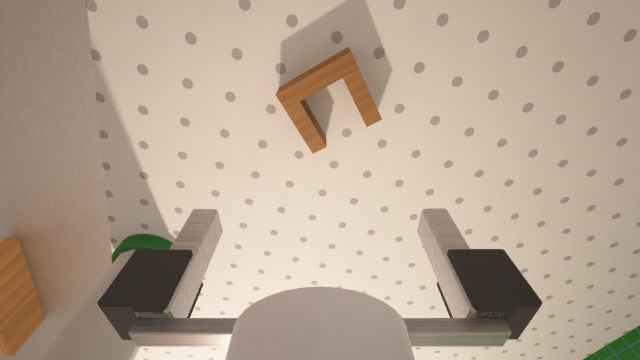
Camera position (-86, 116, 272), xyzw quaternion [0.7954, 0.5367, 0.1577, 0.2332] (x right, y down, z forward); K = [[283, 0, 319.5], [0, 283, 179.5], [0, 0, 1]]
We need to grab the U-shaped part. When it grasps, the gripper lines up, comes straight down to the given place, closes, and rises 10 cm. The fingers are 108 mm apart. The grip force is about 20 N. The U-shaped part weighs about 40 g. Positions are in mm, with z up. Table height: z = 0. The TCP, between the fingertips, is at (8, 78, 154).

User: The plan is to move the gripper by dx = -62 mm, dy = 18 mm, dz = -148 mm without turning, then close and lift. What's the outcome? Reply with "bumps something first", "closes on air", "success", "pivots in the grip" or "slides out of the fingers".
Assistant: slides out of the fingers

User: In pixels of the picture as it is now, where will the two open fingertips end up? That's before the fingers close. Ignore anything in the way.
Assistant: (249, 51) and (374, 51)

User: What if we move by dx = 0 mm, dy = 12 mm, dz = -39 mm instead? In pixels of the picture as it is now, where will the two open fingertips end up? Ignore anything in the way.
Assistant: (255, 175) and (420, 175)

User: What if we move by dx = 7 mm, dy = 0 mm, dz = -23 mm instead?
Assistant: (238, 204) and (410, 204)

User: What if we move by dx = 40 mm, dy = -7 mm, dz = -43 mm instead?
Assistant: (258, 223) and (402, 223)

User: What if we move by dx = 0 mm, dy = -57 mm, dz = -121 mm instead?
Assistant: (207, 153) and (321, 153)
